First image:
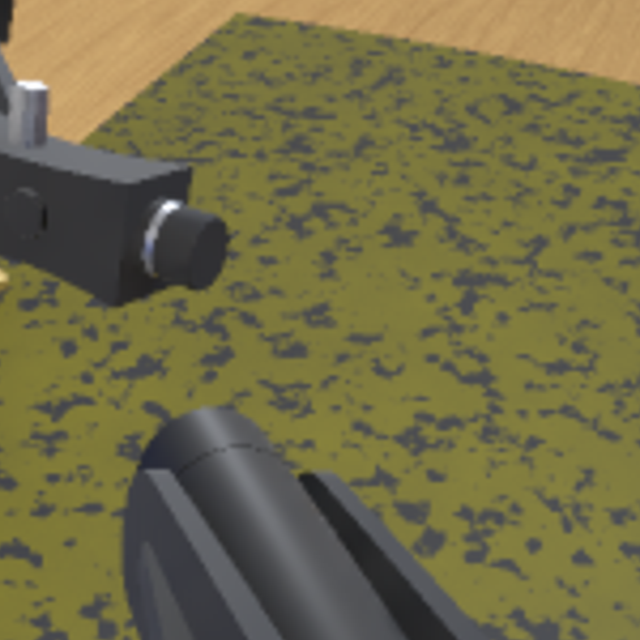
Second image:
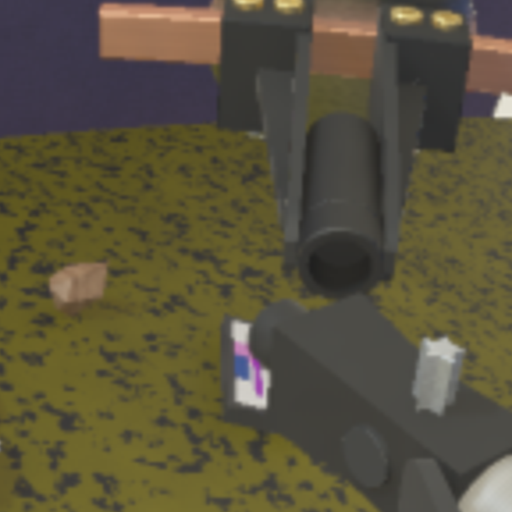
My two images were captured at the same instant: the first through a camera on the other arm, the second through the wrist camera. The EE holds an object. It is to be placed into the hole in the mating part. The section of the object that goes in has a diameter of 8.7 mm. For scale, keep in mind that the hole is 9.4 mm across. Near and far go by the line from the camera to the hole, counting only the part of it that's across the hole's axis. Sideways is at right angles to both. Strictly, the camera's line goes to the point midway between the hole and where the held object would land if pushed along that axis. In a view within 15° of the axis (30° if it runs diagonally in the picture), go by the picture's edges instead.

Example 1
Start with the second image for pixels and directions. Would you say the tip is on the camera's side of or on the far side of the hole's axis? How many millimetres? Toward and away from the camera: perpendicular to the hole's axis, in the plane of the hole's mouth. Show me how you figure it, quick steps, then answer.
The second image: tip at x=273, y=329, hole at x=340, y=266
The first image: tip at x=209, y=254, hole at x=203, y=471
Let g be the gap along the axis, d the offset away from the second image's camera, and s the offset to the right in the second image
s ≈ -8.3 mm
In the second image it looks 7.8 mm out along the axis: 0.54 g + 0.84 d + 0.04 s = 7.8
In the first image it looks 19.5 mm out along the axis: 0.53 g - 0.66 d + 0.53 s = 19.5
Solving: g = 31.7 mm, d = -10.7 mm
=> Camera's side, 10.7 mm
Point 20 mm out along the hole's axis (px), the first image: x=150, y=384
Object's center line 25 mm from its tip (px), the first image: x=31, y=196
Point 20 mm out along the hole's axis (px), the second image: x=338, y=346
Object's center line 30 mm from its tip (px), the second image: x=445, y=466
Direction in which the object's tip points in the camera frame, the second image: [-0.56, -0.59, 0.58]
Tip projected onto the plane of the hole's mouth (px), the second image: x=286, y=199
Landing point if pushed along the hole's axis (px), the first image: x=311, y=367

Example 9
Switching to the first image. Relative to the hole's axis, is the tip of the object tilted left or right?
Right

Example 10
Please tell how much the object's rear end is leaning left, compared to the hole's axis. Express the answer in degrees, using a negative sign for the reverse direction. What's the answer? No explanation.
+29
